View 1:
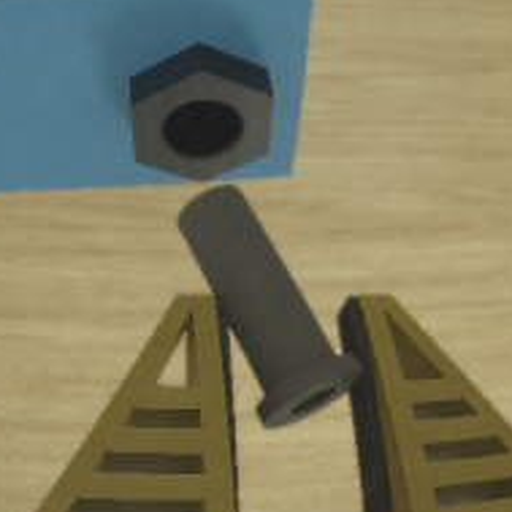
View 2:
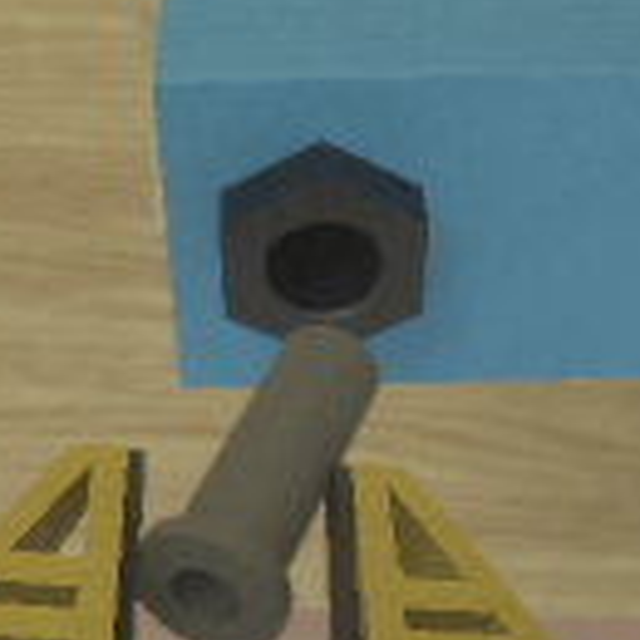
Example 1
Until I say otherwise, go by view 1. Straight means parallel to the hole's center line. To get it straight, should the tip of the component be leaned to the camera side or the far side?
Lean it 6° to the far side.
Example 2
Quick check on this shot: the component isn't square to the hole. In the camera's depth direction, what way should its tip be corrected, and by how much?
Away from the camera, 6°
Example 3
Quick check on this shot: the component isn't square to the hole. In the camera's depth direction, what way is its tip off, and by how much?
Toward the camera, 6°
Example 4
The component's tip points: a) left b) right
a
